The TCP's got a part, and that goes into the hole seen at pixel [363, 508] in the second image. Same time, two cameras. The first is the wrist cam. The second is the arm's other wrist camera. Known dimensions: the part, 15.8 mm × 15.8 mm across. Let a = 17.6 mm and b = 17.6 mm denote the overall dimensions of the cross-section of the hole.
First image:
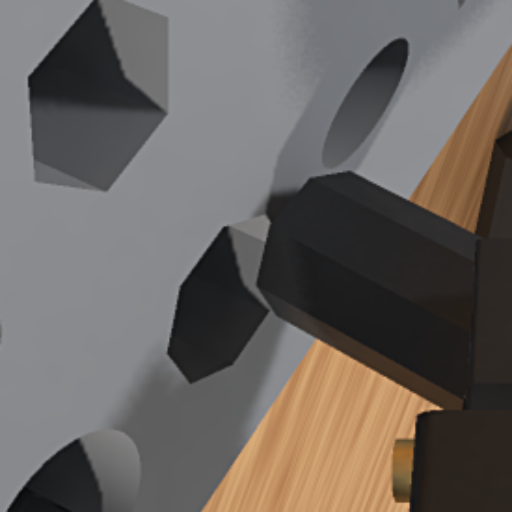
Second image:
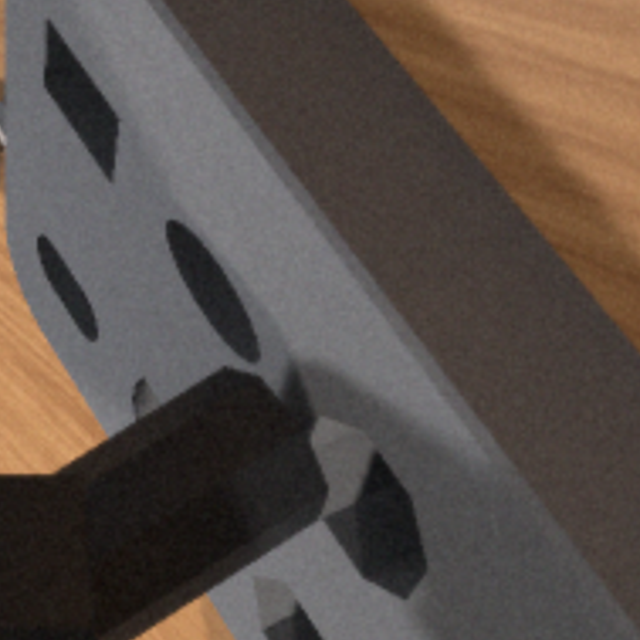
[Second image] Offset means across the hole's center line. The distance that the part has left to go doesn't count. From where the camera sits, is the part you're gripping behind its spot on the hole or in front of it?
Behind
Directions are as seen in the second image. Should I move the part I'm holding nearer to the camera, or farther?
I should move it nearer.
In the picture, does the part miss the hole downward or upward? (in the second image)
It misses upward in the picture.
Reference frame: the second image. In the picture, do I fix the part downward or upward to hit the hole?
Fix it downward in the picture.
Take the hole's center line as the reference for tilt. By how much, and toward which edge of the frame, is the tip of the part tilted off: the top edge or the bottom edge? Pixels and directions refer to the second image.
7° toward the top edge
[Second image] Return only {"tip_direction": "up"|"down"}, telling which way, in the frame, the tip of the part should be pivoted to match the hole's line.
{"tip_direction": "down"}
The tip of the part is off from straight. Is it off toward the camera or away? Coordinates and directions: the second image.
toward
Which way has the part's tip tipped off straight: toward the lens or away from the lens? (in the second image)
Toward the lens, by 2°.
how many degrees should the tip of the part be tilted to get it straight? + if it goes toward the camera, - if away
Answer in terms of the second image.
-2°
